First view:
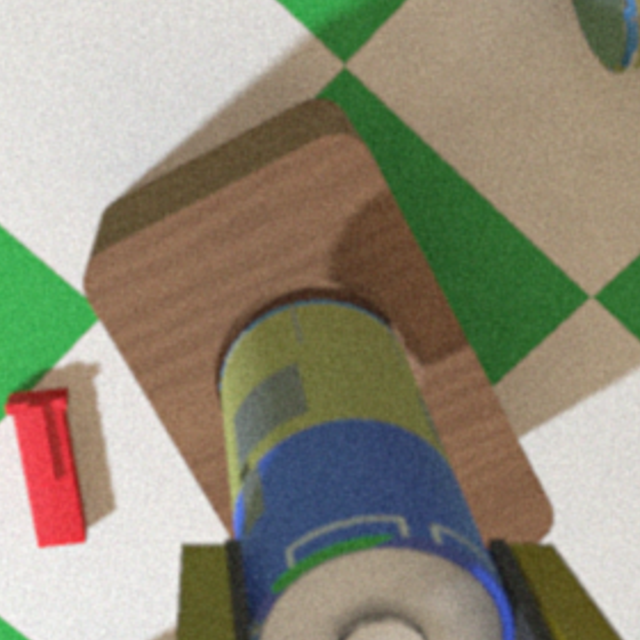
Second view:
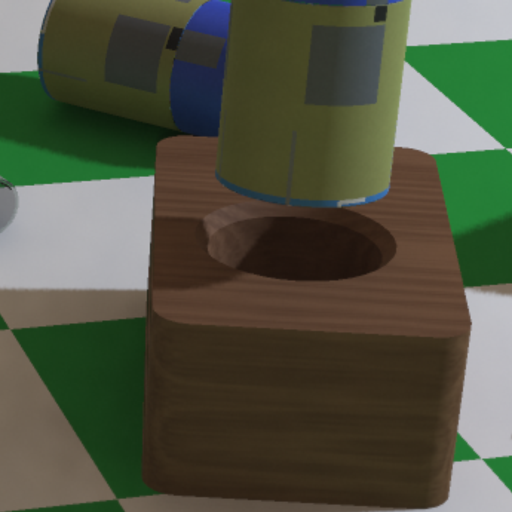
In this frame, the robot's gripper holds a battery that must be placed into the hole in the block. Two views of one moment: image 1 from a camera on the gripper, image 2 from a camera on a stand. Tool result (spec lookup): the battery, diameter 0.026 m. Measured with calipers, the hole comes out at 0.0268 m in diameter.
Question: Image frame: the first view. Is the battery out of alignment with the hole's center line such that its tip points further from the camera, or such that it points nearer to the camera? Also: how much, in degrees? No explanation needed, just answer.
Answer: Nearer, 6 degrees

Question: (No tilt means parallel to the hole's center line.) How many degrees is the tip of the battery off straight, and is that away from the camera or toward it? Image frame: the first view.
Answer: 6°, toward the camera

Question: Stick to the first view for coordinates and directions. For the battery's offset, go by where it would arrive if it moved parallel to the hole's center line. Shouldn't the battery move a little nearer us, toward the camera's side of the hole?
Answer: No

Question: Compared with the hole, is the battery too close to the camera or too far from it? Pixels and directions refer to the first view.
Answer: Too close
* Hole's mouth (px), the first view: (319, 376)
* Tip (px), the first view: (314, 384)
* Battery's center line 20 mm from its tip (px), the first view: (336, 468)
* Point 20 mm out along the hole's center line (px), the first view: (334, 440)
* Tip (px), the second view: (301, 183)
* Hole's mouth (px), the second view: (295, 239)
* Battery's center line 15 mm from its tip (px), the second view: (311, 84)
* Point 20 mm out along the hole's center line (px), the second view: (307, 115)
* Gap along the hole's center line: 10.9 mm
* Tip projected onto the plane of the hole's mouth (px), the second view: (295, 250)
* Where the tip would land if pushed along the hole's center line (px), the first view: (307, 352)
